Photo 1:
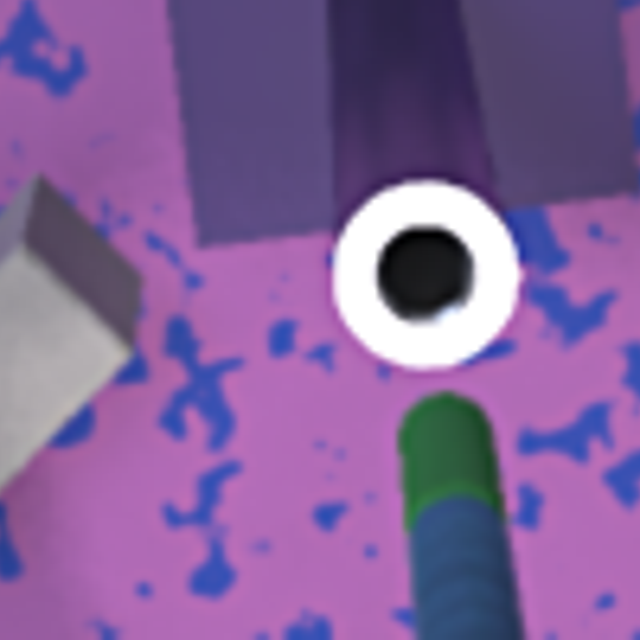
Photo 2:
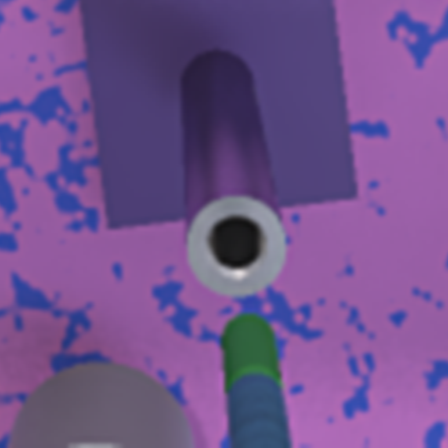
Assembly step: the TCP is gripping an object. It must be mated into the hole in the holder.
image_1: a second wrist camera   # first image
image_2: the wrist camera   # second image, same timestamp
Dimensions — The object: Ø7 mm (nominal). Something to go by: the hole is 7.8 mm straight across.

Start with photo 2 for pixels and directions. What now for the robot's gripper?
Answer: It's lined up and straight, so push it straight in.
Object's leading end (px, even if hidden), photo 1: (444, 429)
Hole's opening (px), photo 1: (425, 275)
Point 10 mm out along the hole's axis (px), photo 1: (437, 366)
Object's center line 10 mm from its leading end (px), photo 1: (459, 547)
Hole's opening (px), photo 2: (236, 246)
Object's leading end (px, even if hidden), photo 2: (247, 334)
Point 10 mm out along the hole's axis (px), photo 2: (243, 298)
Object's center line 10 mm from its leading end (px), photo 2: (255, 402)
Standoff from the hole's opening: 16.0 mm
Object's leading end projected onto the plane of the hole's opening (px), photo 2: (236, 246)
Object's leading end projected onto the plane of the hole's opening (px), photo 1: (425, 275)
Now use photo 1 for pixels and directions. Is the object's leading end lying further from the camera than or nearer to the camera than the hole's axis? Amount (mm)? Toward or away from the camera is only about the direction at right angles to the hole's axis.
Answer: 0.0 mm
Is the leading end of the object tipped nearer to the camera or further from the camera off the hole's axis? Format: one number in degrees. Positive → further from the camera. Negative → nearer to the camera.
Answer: 0
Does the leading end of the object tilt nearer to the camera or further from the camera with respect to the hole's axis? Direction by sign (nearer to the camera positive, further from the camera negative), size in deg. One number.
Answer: 0
